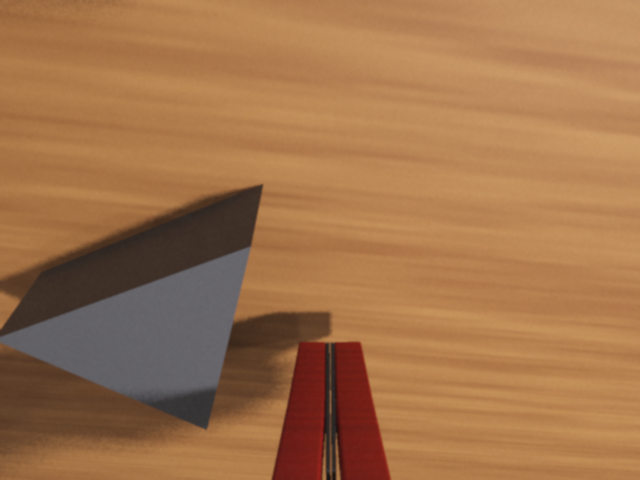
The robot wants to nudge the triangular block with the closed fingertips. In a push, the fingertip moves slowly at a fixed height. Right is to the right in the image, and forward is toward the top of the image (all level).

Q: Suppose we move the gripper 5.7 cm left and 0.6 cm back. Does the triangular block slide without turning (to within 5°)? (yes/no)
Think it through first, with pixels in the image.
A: The push goes from [330, 354] to [147, 365].
In the image, it goes mostly left.
The center of mass is at [162, 313]. Projected to the push's height, it's at [160, 318].
The push's line passes below the center of mass.
Pushing left, below the center of mass, turns it clockwise.
Answer: no

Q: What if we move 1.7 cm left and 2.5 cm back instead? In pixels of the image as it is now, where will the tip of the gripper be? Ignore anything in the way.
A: [279, 402]

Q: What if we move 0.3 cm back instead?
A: [329, 361]

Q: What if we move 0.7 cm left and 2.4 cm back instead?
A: [309, 400]

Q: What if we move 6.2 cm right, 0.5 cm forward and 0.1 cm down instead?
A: [537, 344]
